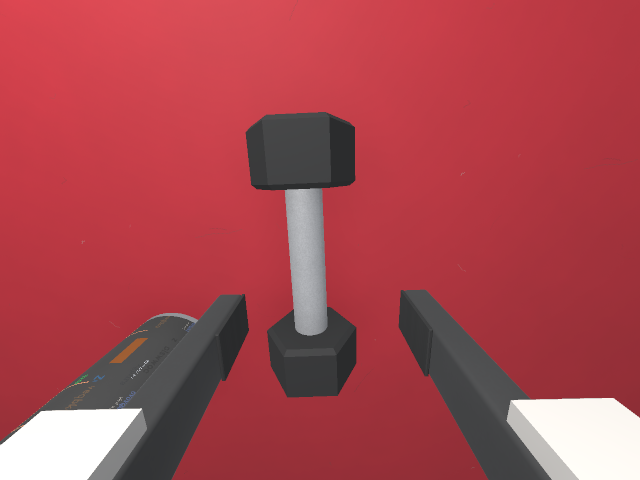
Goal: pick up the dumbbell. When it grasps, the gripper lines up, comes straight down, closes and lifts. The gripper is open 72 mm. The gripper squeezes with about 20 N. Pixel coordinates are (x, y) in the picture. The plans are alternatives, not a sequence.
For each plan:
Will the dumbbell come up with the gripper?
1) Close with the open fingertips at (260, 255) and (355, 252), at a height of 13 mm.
Yes.
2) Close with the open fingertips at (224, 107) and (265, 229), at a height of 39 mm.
No.
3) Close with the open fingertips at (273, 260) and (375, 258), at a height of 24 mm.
Yes.
